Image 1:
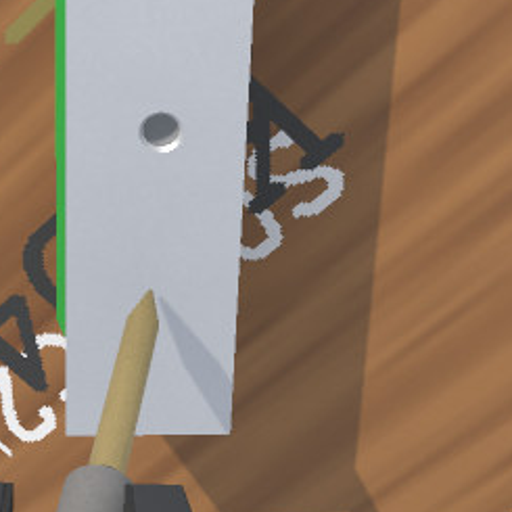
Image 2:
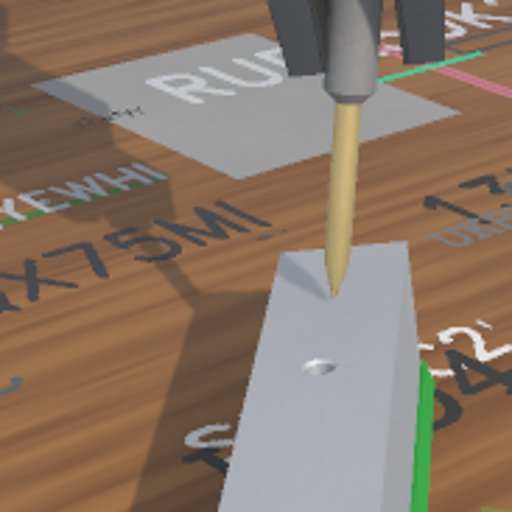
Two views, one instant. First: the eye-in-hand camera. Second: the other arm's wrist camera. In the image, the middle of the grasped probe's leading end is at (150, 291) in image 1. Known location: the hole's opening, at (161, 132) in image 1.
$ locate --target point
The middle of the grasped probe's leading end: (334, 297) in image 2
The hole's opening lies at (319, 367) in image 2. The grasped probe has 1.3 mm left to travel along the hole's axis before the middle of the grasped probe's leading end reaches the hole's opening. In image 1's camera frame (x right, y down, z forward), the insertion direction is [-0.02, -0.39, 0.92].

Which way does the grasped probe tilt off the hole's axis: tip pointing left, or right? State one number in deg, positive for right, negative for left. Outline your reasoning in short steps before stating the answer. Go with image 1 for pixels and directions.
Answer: Tip at (150, 291)
30 mm back along its center line: (110, 455)
If it were straight, that would be at (159, 436)
The difference has a component of 51.0 px left
At about 8.58 px/mm, that's 51.0 / 8.58 = 5.9 mm
Its rear end leans asin(5.9 / 30) = 11° that way, so its tip points right
Answer: 11
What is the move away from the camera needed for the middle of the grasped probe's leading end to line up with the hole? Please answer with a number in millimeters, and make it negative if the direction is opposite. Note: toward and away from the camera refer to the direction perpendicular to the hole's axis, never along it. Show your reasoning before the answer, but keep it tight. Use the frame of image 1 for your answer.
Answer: Image 1: tip at (150, 291), hole at (161, 132)
Image 2: tip at (334, 297), hole at (319, 367)
Let g be the gap along the axis, d the offset away from image 1's camera, and s the offset to the right in image 1
s ≈ -3.0 mm
In image 1 it looks 21.3 mm out along the axis: 0.46 g + 0.89 d + 0.02 s = 21.3
In image 2 it looks 11.4 mm out along the axis: 0.9 g + 0.44 d + 0.03 s = 11.4
Solving: g = 1.4 mm, d = 23.3 mm
Answer: -23.3
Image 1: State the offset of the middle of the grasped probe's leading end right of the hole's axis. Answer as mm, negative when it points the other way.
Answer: -3.0
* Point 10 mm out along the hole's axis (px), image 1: (164, 169)
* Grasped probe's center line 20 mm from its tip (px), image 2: (342, 183)
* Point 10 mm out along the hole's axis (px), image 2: (310, 310)
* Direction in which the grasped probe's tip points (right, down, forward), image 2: [-0.06, 0.89, 0.45]
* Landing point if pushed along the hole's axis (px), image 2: (335, 304)
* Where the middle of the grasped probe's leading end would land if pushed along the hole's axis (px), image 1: (150, 285)
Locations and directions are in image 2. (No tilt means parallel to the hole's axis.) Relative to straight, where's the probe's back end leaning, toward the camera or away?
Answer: It's leaning away from the camera.
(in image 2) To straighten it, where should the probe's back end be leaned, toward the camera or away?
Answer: It should be leaned toward the camera.
